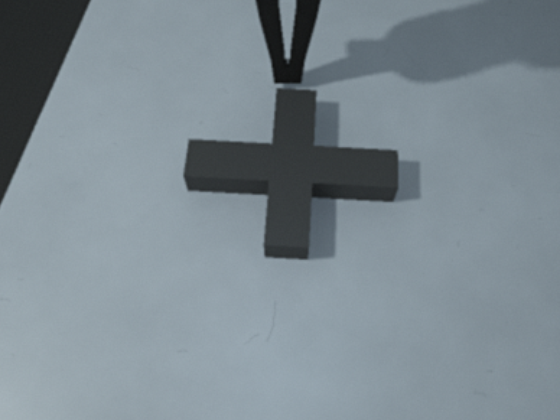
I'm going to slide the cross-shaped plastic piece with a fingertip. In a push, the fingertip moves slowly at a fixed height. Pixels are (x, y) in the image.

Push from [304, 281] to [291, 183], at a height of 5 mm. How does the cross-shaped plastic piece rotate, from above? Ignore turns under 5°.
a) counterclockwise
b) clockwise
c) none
c
